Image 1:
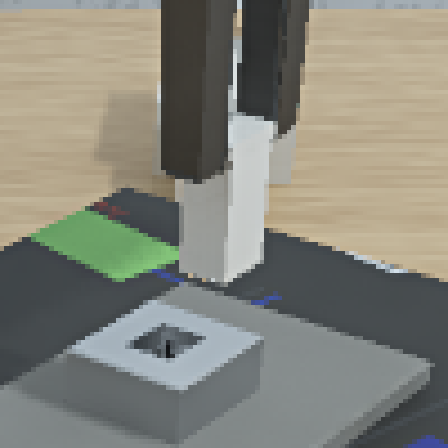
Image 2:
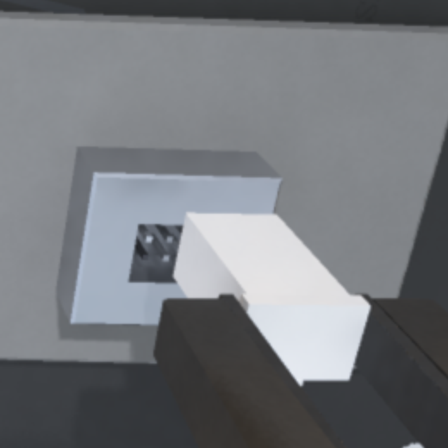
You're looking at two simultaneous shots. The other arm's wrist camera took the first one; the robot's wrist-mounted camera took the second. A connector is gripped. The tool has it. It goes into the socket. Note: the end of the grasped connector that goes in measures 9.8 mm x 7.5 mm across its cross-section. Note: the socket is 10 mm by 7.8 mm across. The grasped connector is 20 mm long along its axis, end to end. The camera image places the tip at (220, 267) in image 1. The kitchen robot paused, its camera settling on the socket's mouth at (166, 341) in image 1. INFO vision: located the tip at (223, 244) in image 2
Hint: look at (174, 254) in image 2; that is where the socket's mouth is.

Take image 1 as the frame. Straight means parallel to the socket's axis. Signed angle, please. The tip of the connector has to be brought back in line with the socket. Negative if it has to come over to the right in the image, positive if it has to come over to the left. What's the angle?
1.8°
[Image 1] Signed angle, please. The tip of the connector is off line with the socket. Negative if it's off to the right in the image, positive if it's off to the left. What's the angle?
-1.8°
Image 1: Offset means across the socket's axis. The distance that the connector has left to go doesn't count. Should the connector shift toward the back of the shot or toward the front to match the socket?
Toward the back
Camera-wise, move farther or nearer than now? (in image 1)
Farther
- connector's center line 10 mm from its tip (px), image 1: (224, 201)
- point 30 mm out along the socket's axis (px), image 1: (181, 147)
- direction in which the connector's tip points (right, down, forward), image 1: [0.03, 0.84, 0.54]
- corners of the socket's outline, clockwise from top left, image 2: (138, 223), (221, 226), (209, 284), (128, 282)
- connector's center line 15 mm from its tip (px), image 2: (277, 313)
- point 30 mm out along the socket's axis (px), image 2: (264, 385)
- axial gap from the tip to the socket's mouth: 14.0 mm
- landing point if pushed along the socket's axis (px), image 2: (184, 194)
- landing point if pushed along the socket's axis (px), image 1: (211, 356)
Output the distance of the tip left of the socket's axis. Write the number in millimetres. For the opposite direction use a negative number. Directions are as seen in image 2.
-0.1
